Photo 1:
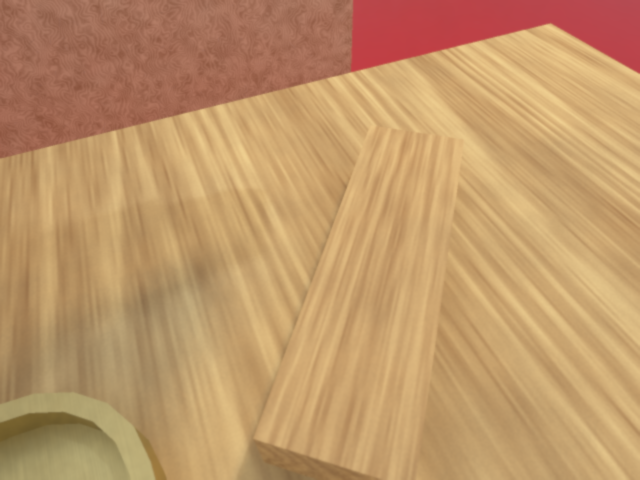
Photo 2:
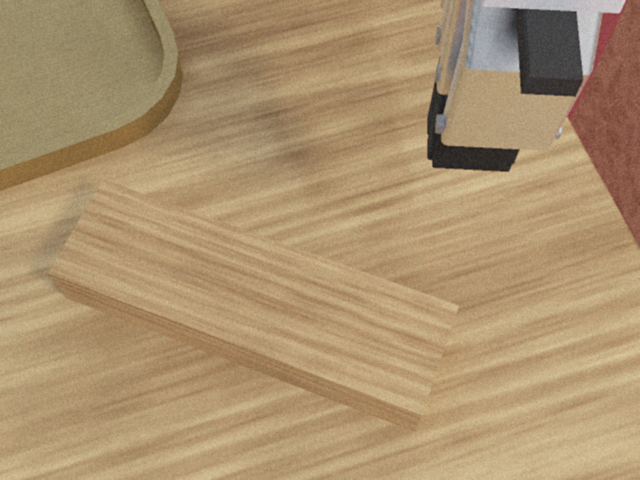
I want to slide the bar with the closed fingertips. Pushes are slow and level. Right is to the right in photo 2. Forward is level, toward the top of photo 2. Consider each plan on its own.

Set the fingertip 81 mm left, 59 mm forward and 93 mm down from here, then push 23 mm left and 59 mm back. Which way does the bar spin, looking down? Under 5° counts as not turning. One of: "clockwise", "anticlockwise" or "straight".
anticlockwise

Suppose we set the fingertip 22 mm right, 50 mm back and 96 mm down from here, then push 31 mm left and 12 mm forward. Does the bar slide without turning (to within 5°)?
Yes

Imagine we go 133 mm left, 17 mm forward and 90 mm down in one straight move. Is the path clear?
No.

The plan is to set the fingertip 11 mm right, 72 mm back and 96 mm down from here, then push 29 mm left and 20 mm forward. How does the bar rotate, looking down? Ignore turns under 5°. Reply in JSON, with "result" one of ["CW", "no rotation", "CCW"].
{"result": "no rotation"}

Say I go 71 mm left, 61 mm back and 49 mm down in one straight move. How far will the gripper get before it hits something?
All the way

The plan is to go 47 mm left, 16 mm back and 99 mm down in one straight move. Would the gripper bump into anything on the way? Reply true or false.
true
